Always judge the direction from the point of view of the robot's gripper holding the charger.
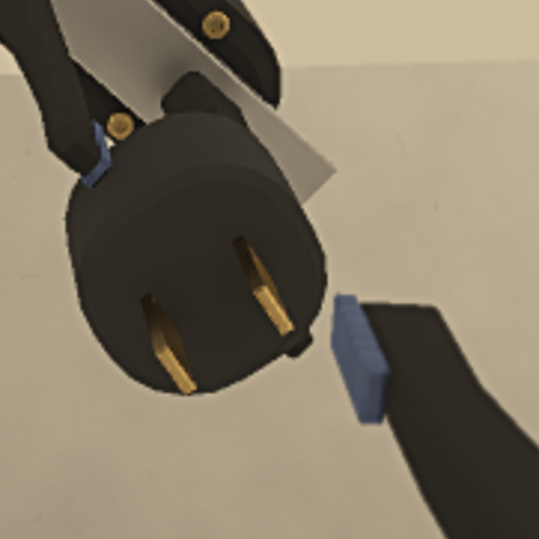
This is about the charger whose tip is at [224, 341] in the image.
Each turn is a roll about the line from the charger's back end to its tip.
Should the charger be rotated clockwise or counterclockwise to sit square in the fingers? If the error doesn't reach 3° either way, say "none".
clockwise
